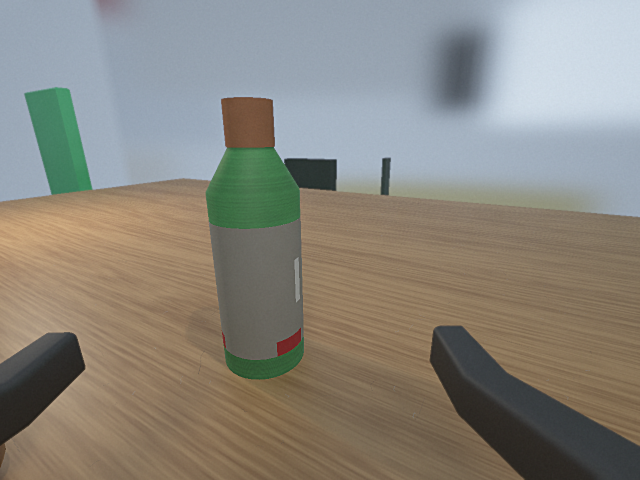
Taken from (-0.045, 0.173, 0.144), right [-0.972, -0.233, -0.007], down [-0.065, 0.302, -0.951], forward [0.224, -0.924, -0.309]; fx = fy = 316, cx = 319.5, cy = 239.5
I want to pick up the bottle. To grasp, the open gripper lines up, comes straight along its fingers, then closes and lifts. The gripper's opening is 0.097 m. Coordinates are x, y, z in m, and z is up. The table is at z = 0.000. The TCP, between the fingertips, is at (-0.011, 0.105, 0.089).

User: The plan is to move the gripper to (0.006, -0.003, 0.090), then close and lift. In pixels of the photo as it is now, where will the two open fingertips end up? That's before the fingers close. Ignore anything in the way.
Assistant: (225, 233) and (386, 231)

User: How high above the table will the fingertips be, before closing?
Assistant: 0.090 m

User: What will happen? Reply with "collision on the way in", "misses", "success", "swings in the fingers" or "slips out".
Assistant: collision on the way in

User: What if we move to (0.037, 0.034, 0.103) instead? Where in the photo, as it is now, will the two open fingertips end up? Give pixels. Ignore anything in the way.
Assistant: (128, 224) and (321, 222)

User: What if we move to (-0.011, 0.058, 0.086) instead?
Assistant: (188, 287) and (420, 283)

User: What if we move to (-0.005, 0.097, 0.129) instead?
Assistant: (56, 202) and (422, 198)
